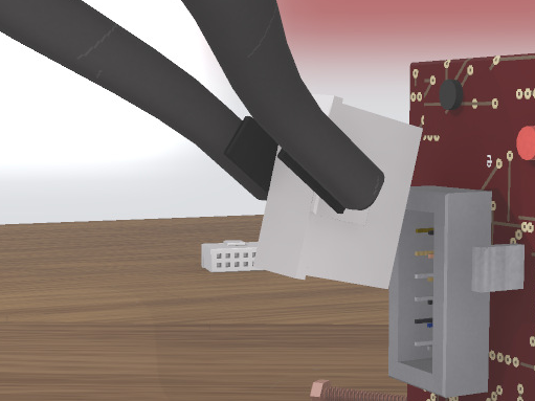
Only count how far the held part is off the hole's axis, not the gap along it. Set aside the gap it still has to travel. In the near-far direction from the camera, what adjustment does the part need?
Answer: Move it farther from the camera.
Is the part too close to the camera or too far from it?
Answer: Too close
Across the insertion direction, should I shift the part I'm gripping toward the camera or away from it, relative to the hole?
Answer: I should shift it away from the camera.
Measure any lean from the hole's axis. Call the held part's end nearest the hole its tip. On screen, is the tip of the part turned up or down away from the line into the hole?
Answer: down
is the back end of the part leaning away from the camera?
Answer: no
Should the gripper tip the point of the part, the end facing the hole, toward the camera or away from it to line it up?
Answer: Toward the camera
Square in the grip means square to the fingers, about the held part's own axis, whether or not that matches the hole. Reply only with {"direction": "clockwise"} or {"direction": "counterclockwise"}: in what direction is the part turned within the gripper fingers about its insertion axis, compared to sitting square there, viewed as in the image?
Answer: {"direction": "clockwise"}
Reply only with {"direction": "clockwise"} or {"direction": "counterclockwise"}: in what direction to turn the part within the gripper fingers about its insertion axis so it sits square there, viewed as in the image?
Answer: {"direction": "counterclockwise"}
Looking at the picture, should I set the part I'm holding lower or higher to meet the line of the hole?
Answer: lower
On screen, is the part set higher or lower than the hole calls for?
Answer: higher
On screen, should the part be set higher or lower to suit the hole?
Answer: lower
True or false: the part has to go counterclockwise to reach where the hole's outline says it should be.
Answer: True.
